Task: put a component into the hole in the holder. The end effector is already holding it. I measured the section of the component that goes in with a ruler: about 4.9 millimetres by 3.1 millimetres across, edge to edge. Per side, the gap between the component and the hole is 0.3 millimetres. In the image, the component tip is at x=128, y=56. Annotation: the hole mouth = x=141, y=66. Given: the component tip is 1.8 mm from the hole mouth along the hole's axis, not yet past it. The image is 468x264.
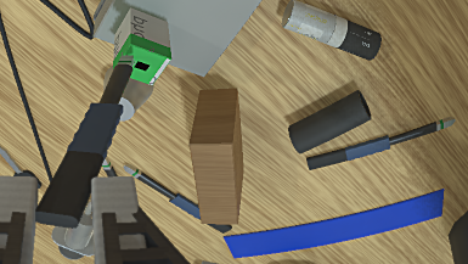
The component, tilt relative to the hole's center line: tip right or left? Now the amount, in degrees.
right, 8°

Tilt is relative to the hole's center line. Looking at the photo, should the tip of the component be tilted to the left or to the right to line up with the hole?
To the left.

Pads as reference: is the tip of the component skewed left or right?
right
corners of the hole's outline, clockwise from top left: x=137, y=60, x=150, y=65, x=145, y=71, x=133, y=67

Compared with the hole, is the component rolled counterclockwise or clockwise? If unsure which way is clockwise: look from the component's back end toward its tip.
counterclockwise

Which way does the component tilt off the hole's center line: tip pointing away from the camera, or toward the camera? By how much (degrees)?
away, 19°

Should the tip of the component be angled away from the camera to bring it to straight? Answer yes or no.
no

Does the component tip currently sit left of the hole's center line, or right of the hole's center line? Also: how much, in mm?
left, 5 mm

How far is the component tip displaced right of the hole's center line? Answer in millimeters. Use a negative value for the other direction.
-5
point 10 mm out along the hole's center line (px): x=142, y=83

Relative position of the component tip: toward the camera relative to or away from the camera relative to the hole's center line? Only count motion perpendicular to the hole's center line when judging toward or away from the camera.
toward
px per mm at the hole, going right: 2.4
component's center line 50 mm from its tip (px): x=101, y=119
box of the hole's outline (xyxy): [133, 60, 150, 71]

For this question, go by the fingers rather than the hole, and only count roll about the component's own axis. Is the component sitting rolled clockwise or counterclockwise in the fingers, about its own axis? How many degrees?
Unclear from this view: probably between 2° clockwise and 31° counterclockwise. I'd look again from closer, or from another side.
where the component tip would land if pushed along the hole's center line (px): x=128, y=53
